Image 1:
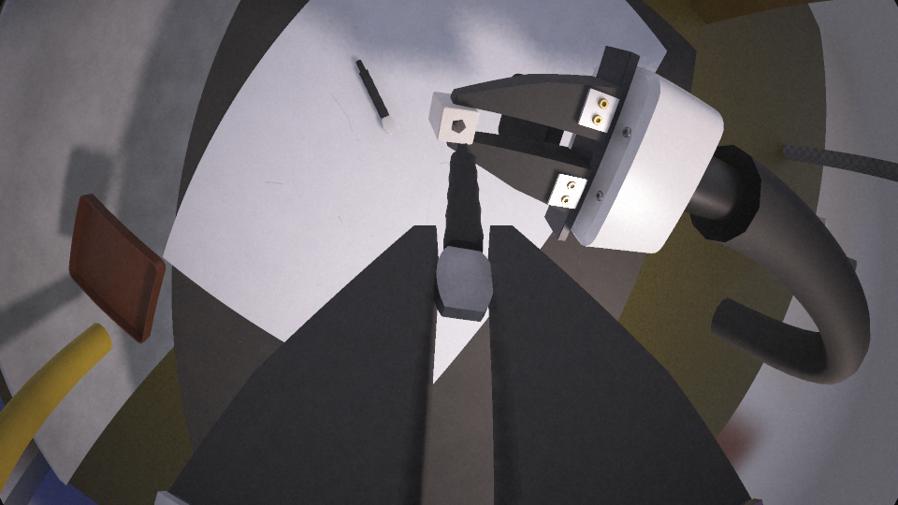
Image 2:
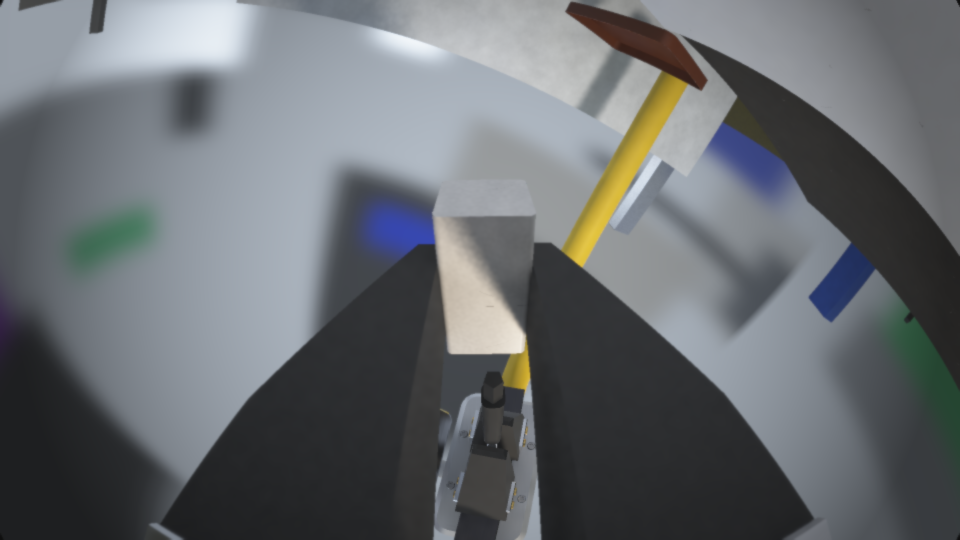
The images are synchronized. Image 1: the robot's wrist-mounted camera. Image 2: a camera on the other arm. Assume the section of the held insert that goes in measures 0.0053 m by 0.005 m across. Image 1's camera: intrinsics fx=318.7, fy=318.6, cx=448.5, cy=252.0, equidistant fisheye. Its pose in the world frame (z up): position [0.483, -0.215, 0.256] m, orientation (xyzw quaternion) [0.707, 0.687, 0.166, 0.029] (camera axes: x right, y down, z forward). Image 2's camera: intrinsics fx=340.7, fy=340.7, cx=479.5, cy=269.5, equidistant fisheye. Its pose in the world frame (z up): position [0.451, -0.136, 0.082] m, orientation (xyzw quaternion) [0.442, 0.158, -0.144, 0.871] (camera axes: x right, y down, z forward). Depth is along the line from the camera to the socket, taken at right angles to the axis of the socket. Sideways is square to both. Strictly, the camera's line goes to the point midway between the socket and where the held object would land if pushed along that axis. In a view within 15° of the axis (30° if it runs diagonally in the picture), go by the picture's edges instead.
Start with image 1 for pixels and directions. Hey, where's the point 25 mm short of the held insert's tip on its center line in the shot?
(463, 181)

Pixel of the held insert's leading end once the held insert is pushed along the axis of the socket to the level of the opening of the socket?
(451, 129)

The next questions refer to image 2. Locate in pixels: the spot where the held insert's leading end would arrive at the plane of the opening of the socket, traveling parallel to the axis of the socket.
(494, 319)

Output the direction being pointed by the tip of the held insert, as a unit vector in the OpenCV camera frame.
[-0.02, -0.68, -0.73]

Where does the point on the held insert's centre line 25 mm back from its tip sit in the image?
(492, 410)

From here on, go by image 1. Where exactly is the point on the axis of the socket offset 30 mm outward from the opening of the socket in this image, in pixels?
(477, 155)

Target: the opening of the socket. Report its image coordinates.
(458, 126)

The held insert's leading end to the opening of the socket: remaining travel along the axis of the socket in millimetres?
21 mm

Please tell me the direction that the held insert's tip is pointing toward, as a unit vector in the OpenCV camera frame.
[0.03, -0.63, 0.77]

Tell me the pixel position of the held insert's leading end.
(462, 149)

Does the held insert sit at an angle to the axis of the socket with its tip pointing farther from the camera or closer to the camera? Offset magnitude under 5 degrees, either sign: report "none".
Farther

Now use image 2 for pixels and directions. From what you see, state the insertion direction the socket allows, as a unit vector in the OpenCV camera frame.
[-0.02, -0.82, -0.57]

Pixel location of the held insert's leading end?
(493, 379)

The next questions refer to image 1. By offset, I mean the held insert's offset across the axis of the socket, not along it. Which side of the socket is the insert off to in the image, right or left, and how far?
Left, 3 mm

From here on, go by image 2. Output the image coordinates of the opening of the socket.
(485, 327)

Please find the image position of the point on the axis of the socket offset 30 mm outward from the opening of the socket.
(486, 405)

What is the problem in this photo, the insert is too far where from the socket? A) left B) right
B

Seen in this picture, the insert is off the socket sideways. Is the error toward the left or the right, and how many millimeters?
Toward the right, 2 mm
